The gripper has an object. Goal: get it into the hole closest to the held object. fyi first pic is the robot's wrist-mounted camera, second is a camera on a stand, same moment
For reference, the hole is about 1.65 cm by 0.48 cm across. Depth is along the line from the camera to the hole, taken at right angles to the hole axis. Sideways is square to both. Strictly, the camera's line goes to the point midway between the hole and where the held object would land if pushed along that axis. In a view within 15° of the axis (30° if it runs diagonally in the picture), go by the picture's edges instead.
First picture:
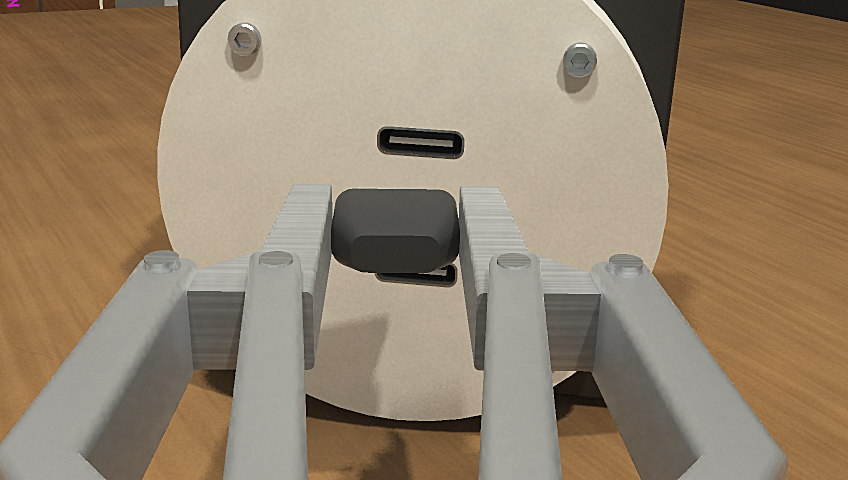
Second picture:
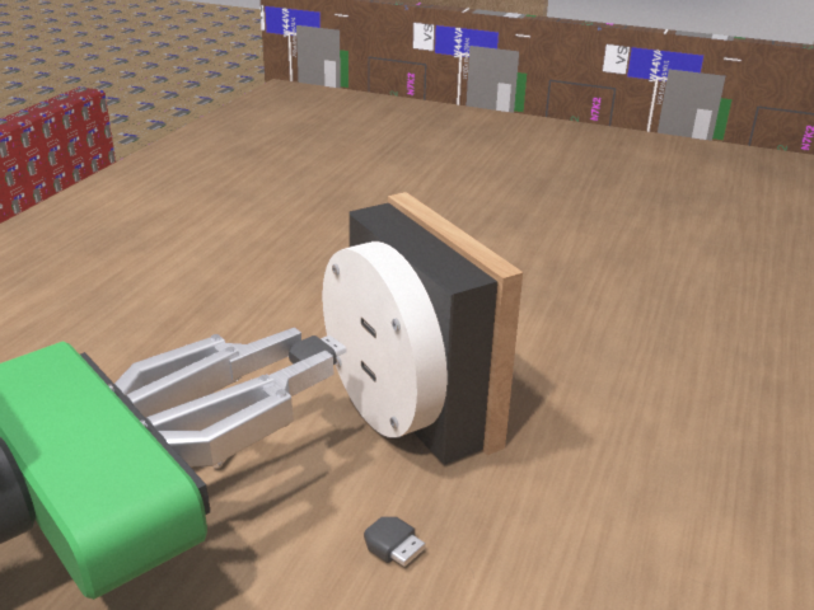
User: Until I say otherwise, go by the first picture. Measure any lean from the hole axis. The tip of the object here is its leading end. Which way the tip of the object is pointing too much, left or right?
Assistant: It points too much to the left.
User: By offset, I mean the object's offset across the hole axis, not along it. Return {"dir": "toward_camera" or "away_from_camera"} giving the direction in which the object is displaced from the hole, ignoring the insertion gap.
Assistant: {"dir": "away_from_camera"}
